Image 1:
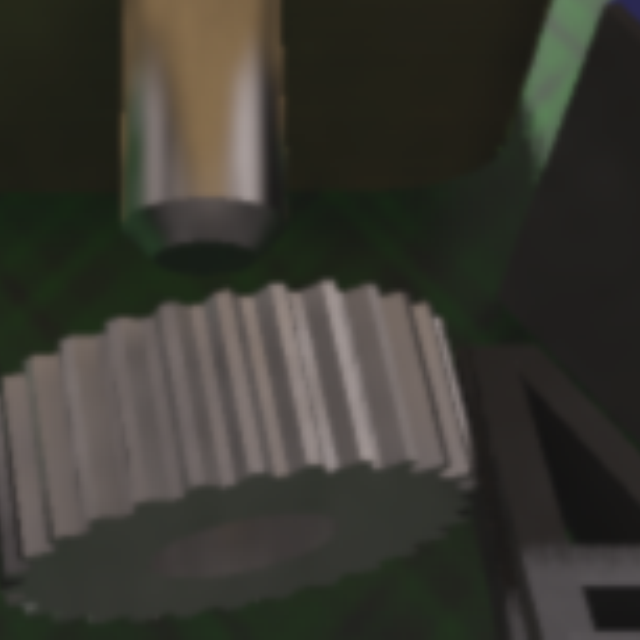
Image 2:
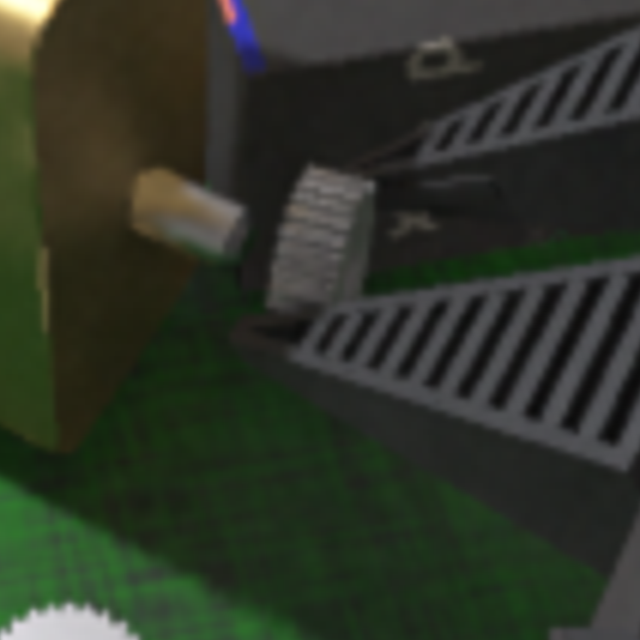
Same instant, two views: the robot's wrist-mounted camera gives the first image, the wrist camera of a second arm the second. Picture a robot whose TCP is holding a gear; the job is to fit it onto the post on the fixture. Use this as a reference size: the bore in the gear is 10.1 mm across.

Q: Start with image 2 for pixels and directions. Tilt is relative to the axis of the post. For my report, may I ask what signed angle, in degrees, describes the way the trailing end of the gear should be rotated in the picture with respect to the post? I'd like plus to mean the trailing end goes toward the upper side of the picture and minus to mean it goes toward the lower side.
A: -9.3°

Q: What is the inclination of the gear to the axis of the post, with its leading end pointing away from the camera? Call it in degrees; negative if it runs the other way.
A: -3.6

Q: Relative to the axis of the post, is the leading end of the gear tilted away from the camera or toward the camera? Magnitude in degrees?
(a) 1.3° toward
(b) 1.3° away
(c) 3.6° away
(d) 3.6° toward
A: d

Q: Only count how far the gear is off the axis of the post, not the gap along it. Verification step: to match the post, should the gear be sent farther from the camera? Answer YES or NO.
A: YES

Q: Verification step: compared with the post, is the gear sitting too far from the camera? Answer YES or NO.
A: NO
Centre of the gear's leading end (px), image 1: (213, 377)
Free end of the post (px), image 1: (205, 258)
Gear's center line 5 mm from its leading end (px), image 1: (231, 473)
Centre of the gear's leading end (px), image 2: (292, 255)
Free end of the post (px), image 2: (247, 244)
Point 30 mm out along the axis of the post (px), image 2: (442, 334)
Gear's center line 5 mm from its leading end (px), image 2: (327, 264)
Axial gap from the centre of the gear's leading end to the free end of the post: 7 mm
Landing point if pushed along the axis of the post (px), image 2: (248, 234)
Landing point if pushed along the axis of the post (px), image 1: (211, 247)
